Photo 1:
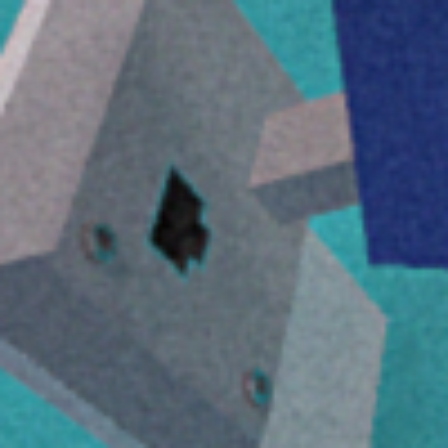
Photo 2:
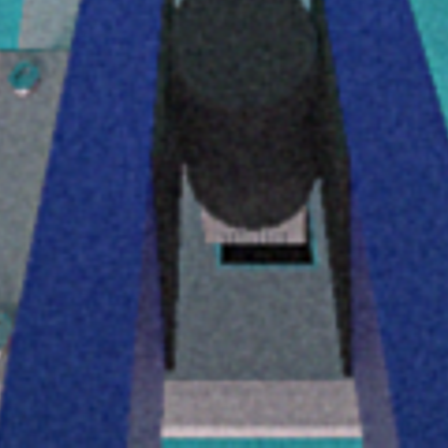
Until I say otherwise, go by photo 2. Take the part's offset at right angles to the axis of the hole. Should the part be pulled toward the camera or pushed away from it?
pushed
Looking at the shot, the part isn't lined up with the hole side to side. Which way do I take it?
Right
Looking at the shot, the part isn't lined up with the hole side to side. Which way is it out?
Left
